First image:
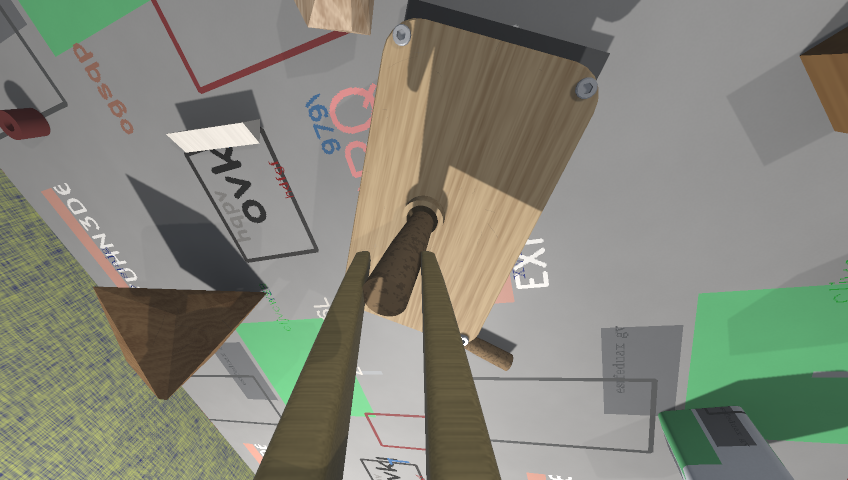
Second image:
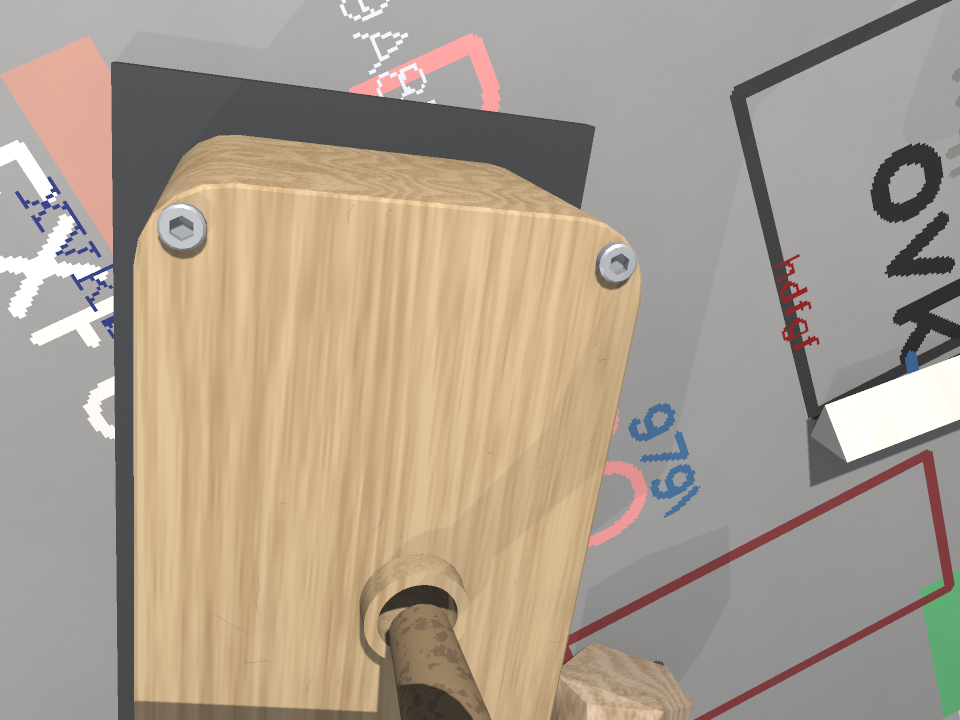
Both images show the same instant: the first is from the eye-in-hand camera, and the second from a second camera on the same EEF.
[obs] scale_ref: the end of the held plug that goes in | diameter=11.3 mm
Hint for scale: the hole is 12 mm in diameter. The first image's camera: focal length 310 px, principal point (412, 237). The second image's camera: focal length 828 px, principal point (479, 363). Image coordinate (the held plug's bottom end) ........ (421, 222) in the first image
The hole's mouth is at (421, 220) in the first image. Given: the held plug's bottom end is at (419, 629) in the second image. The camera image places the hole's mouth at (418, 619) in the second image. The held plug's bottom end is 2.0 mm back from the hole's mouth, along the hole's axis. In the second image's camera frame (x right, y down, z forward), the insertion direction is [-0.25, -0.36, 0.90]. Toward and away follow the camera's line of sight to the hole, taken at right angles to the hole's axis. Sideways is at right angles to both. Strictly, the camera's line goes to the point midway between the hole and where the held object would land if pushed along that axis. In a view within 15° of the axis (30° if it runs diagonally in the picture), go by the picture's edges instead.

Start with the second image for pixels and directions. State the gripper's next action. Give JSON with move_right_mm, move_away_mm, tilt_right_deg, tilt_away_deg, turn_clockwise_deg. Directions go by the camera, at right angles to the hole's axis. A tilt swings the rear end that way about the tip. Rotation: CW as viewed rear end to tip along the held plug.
{"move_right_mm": 0.2, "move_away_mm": -0.1, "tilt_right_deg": 0, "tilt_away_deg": 0, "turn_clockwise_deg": 0}
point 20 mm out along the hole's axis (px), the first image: (409, 246)
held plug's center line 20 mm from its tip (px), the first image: (408, 249)
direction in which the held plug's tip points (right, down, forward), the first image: [0.23, -0.46, 0.86]
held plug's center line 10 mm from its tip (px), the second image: (432, 677)
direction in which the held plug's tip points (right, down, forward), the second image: [-0.25, -0.36, 0.90]
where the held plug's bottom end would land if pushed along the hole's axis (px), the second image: (416, 620)
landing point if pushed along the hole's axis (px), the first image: (422, 220)
